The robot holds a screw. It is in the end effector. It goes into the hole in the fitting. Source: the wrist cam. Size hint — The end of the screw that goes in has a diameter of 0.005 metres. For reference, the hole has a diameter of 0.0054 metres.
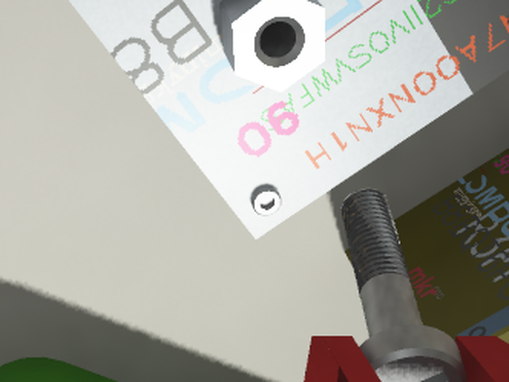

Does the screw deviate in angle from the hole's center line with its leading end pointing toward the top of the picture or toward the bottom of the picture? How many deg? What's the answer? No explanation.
11° up
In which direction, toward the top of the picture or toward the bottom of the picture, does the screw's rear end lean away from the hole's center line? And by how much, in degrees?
11° down
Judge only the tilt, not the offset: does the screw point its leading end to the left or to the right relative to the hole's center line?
right
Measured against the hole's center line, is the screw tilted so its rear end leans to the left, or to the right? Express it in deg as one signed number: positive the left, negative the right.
5
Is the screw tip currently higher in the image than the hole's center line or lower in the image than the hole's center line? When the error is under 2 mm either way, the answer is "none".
lower
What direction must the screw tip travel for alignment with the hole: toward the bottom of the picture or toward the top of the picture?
up
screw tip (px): [364, 206]
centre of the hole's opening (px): [279, 41]
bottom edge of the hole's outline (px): [276, 60]
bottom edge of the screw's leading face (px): [359, 224]
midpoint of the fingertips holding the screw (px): [398, 358]
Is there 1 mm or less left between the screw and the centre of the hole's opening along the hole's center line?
no
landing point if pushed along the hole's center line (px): [272, 61]
